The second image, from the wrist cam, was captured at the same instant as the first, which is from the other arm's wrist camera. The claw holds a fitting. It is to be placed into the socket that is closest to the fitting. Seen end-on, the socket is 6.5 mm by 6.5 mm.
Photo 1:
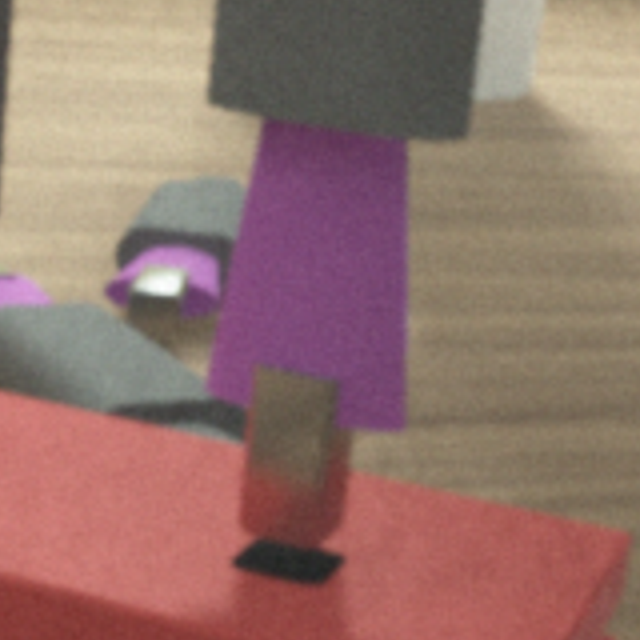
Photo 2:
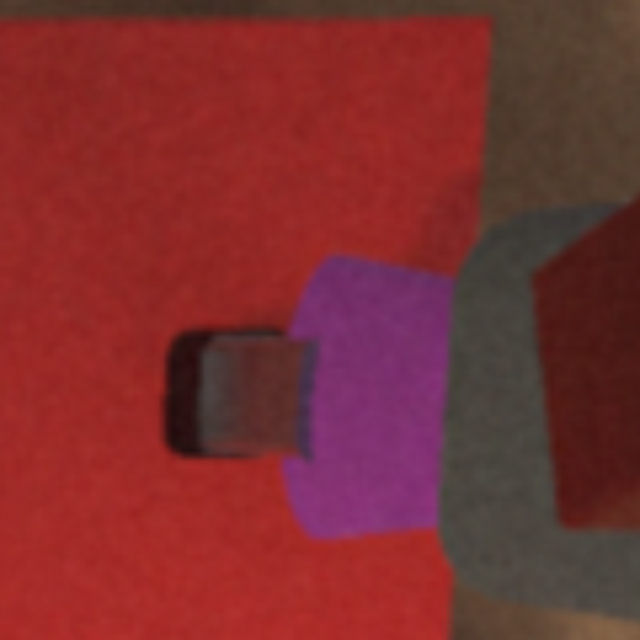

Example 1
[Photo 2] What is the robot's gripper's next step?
It's lined up and straight, so slide it straight in.

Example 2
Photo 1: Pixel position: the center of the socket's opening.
[288, 561]

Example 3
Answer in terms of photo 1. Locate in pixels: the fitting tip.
[290, 527]

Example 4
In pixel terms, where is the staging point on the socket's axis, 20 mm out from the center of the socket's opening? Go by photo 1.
[322, 255]

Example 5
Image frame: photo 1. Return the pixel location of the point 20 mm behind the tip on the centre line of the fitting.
[324, 218]

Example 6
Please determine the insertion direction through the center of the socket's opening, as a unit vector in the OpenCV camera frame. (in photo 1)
[-0.10, 0.97, 0.22]

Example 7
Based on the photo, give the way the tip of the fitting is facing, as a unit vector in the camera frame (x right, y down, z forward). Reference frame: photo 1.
[-0.10, 0.97, 0.22]

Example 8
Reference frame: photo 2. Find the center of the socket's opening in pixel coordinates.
[228, 393]

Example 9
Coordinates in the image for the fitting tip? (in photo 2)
[255, 394]

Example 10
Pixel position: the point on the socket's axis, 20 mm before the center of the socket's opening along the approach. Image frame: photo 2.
[424, 402]

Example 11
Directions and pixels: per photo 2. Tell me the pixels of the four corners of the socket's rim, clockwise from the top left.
[167, 328], [296, 328], [288, 457], [160, 458]

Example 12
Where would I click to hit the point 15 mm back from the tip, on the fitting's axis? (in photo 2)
[403, 400]

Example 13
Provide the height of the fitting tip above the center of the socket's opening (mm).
2.4

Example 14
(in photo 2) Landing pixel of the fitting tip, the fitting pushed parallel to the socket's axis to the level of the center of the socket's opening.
[235, 393]

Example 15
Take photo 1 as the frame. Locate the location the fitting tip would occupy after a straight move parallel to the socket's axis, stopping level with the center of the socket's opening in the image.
[286, 562]
